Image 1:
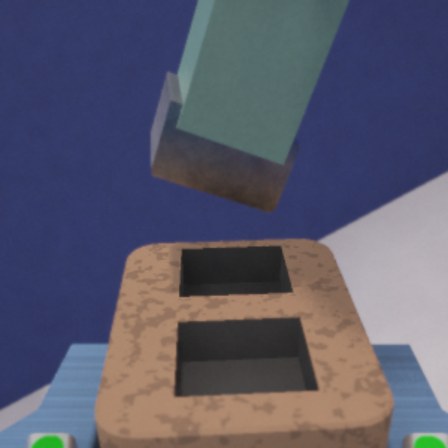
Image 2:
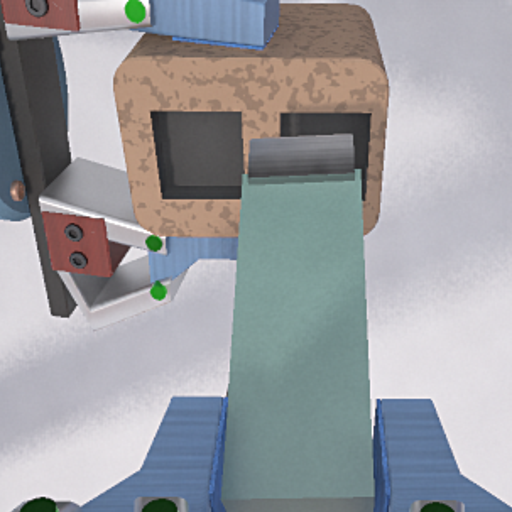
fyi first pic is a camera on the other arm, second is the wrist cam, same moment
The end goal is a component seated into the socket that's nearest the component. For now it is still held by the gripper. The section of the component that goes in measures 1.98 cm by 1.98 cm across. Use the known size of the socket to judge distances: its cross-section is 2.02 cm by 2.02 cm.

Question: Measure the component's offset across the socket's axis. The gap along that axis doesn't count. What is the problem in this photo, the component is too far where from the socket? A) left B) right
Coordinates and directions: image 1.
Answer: A

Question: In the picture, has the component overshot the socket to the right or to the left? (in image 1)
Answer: It has overshot to the left.

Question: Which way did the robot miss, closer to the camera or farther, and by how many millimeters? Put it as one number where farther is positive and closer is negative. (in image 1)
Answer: -4 mm

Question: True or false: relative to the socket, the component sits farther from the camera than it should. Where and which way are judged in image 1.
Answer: False

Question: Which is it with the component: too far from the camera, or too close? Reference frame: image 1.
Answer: Too close to the camera, 4 mm.

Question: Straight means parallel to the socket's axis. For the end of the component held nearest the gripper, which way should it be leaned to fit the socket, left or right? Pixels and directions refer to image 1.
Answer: left
